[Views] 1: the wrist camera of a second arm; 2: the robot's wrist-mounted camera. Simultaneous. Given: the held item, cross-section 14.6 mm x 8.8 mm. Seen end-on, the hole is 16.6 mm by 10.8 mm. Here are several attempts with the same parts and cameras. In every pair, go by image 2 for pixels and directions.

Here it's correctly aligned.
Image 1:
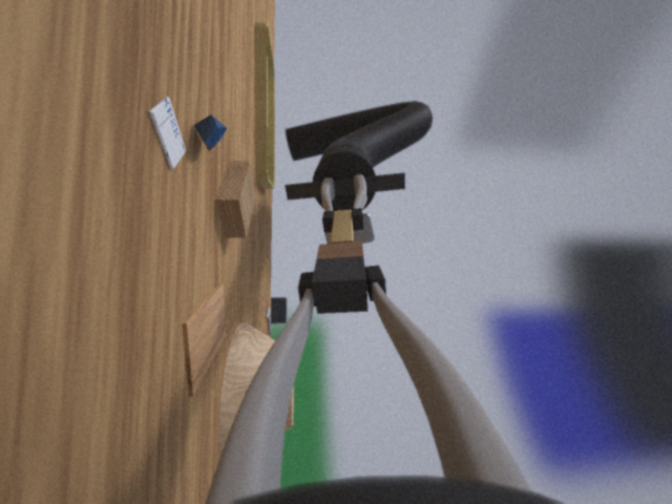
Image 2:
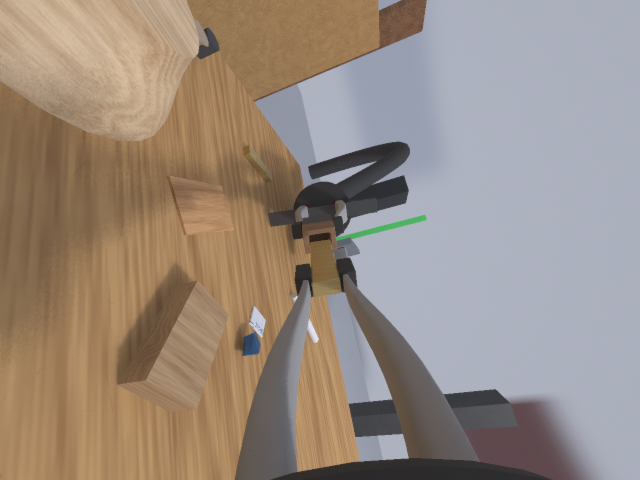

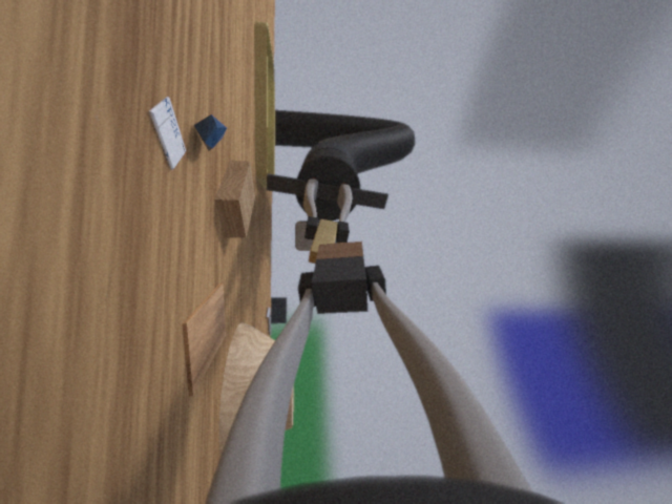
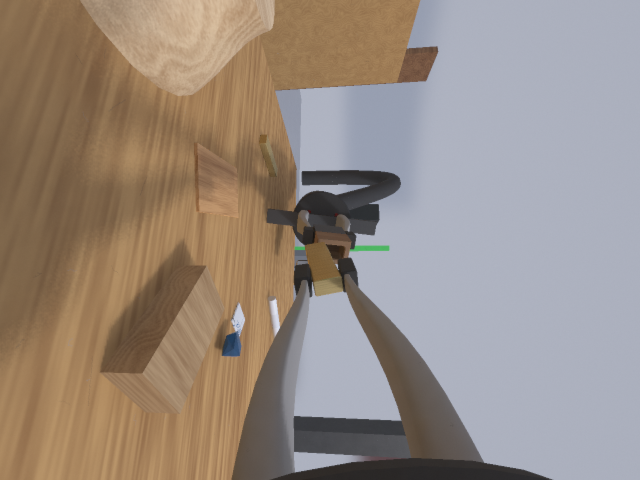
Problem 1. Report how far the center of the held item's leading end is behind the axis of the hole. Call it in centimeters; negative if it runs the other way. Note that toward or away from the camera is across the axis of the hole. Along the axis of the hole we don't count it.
-0.81
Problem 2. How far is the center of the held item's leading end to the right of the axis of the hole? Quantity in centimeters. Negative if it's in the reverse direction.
-1.13
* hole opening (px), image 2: (332, 252)
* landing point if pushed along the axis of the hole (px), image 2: (315, 247)
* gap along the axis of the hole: 0.31 cm

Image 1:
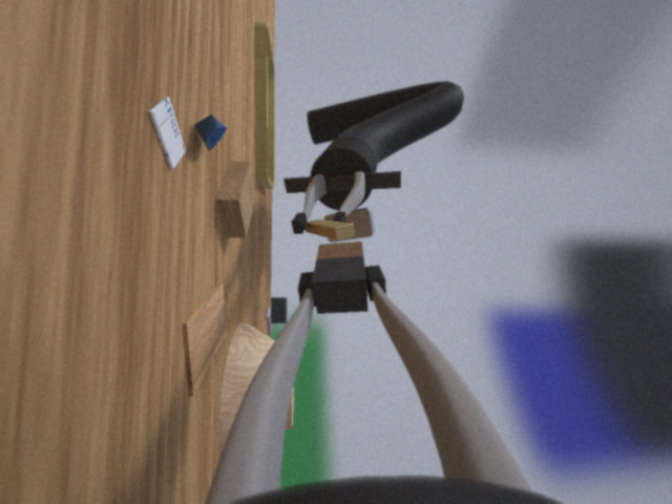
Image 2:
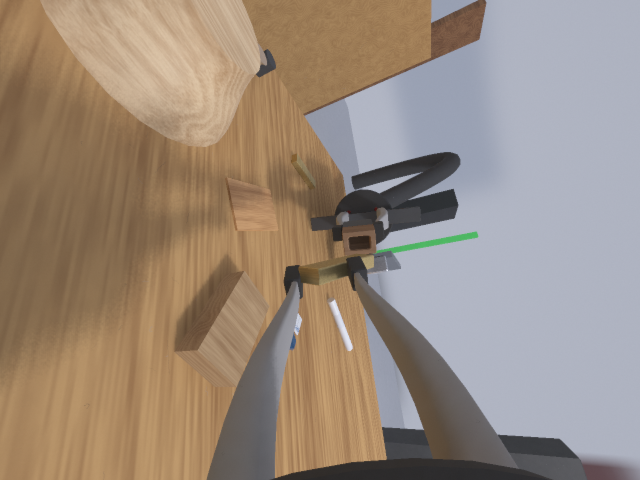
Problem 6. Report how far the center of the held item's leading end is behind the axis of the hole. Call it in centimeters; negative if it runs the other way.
0.49
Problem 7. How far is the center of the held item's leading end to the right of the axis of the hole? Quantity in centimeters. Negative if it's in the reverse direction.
0.20
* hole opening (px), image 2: (359, 243)
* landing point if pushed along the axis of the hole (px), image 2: (362, 248)
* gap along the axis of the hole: 2.44 cm

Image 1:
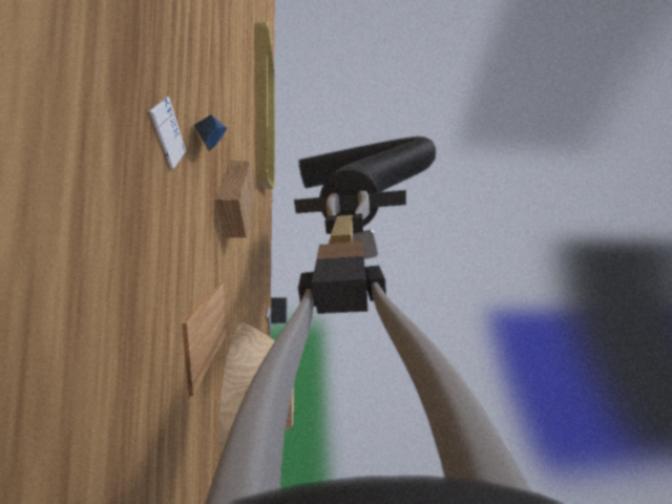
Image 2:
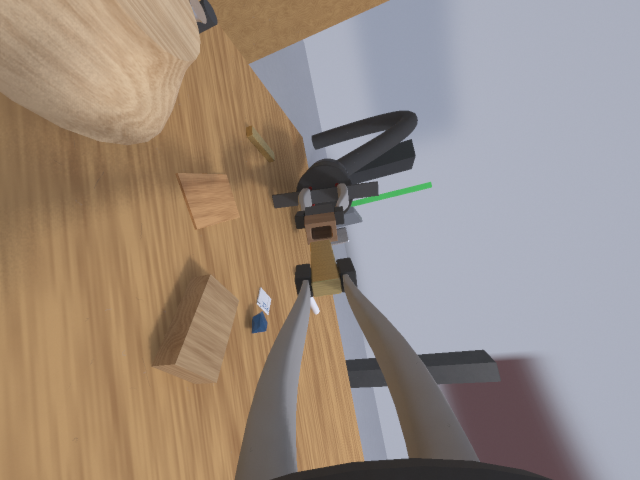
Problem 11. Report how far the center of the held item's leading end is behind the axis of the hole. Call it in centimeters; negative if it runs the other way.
-0.21
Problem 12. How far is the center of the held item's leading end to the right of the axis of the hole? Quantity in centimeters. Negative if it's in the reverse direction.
-0.14
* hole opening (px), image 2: (321, 232)
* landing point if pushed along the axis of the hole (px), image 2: (319, 230)
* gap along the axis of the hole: 2.55 cm

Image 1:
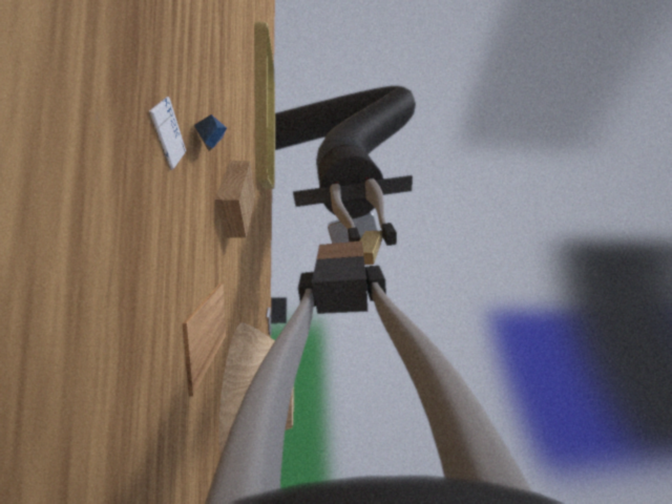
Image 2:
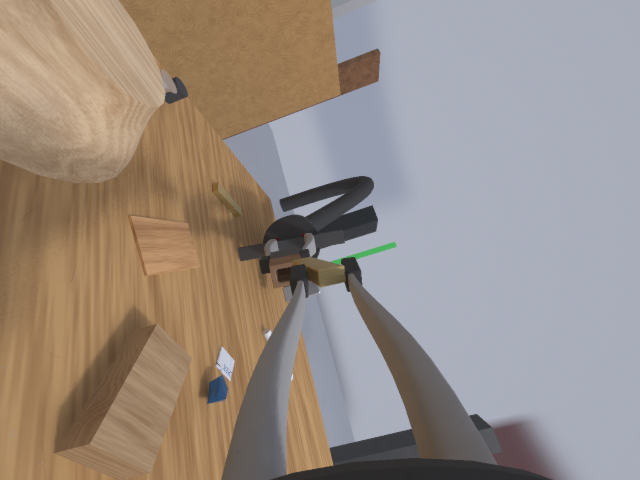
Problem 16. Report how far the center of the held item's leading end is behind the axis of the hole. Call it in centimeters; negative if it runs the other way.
-1.02
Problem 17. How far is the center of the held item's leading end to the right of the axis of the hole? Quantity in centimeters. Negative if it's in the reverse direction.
1.24
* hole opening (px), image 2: (287, 274)
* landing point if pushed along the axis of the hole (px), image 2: (301, 259)
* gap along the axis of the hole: 1.26 cm

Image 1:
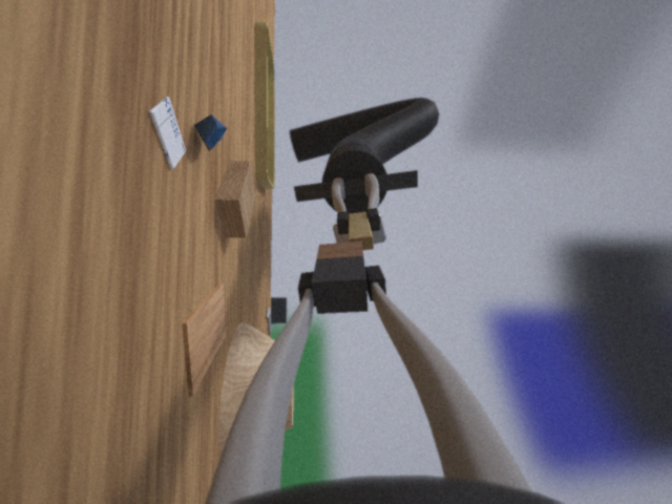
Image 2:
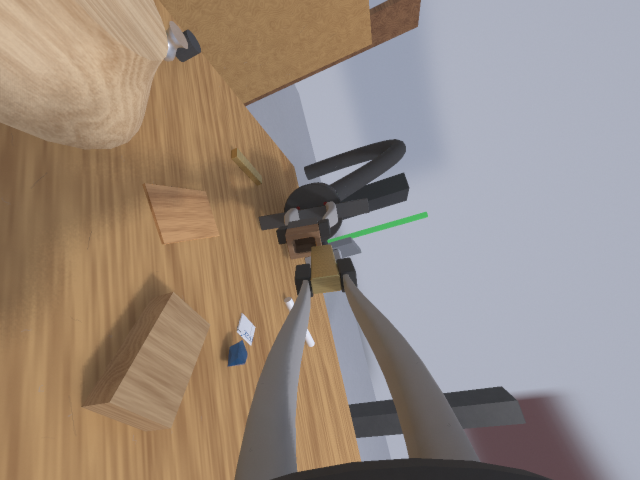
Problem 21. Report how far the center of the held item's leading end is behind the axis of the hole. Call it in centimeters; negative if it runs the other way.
0.33
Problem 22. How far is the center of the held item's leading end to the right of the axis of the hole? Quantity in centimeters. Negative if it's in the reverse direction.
1.24
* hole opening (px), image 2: (304, 245)
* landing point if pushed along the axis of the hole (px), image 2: (321, 248)
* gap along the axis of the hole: 0.53 cm
